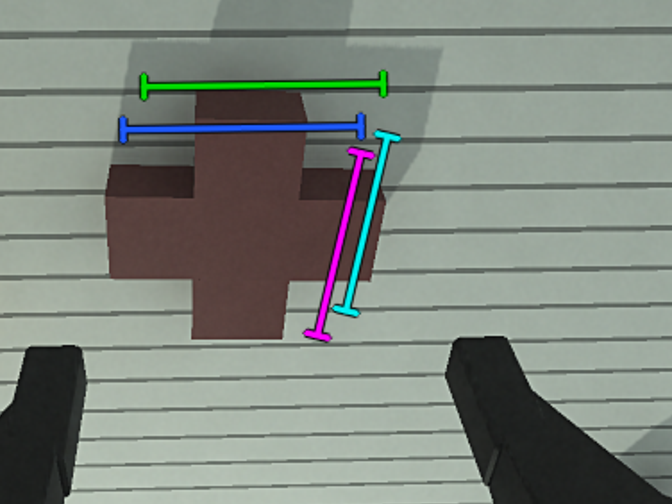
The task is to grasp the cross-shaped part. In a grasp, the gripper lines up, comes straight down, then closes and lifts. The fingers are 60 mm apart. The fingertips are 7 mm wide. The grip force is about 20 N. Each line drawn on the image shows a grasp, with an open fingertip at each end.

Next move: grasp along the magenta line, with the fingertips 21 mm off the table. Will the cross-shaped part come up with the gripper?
No
